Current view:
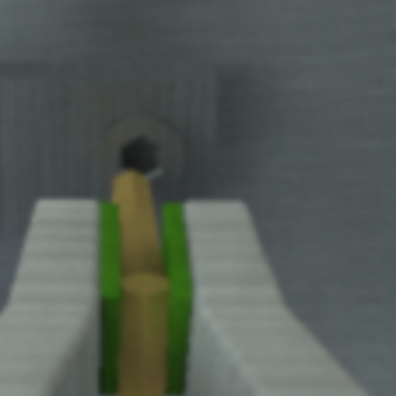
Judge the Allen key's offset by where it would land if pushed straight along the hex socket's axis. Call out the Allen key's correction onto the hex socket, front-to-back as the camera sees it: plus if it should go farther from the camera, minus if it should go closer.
-2.3 mm
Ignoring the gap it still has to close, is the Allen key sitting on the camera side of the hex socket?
No
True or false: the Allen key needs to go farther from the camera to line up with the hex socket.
False
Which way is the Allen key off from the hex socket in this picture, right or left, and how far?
Left, 2.1 mm
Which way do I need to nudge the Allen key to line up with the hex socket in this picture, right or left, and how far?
Right, 2.1 mm
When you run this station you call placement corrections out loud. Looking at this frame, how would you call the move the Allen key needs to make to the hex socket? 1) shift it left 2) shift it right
2
